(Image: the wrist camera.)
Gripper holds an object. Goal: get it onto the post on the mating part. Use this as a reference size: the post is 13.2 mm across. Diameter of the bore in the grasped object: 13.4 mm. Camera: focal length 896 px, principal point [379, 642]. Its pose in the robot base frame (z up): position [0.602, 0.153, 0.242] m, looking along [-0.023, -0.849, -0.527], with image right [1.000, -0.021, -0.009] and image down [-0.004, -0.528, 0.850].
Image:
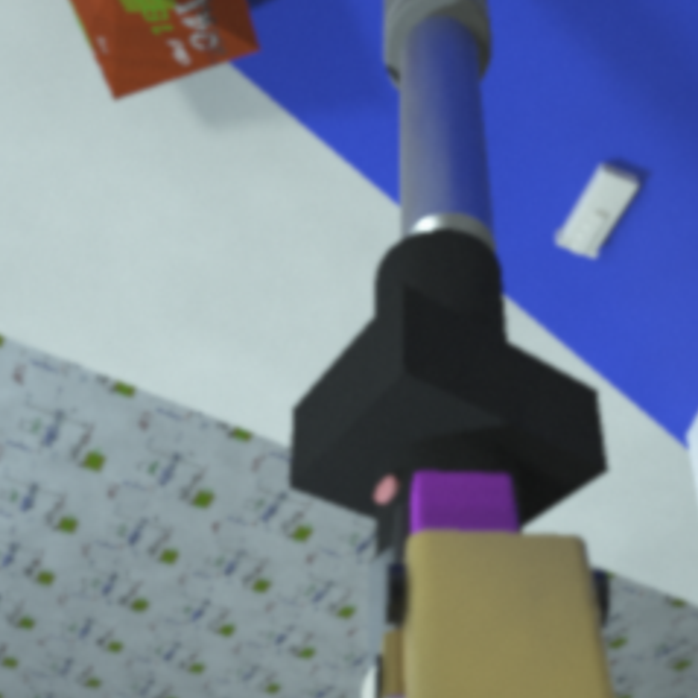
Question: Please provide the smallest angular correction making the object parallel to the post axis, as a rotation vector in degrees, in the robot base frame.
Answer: [-6, 0, 0]

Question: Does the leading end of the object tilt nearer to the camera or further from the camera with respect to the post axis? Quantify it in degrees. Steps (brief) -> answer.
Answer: If it were straight, the object would be seen about 36° from end-on
It's seen about 42° from end-on
Its back end leans 42 - 36 = 6° further from the camera, so its leading end points nearer to the camera
Final answer: 6° nearer

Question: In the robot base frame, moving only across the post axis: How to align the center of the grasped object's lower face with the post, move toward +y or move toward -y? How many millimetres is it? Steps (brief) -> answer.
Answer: Move to the right ≈ 1.5 mm, along [1.00, 0.08, 0.00]
Move further from the camera ≈ 0.3 mm, along [0.08, -1.00, 0.00]
y: 1.5 × 0.08 + 0.3 × -1.0 = -0.2 mm
Final answer: 0.2 mm -y

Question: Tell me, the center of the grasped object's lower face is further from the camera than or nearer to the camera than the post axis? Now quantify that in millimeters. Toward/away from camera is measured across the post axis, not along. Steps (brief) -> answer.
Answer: Leading end at [438, 280], post at [448, 266]
Gap along the axis ≈ 3.1 mm
Pushed straight on, it lands at [437, 265]
Its miss has a component of 1.7 px nearer to the camera
Scale that way ≈ 6.45 px/mm
Offset = 1.7 / 6.45 = 0.3 mm
Final answer: 0.3 mm nearer

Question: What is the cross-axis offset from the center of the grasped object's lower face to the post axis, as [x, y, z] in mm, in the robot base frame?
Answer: [1.6, -0.1, 0.0]

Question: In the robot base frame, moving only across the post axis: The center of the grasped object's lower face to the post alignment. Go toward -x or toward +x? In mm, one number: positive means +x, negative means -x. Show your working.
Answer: Move to the right ≈ 1.5 mm, along [1.00, 0.08, 0.00]
Move further from the camera ≈ 0.3 mm, along [0.08, -1.00, 0.00]
x: 1.5 × 1.0 + 0.3 × 0.08 = 1.5 mm
Final answer: +1.5
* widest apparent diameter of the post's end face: 68 px
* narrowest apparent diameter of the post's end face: 58 px
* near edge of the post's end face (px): [447, 236]
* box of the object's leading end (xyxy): [374, 226, 502, 327]
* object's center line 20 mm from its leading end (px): [443, 396]
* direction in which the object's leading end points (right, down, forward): [0.00, -0.90, 0.43]
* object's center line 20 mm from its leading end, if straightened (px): [442, 383]
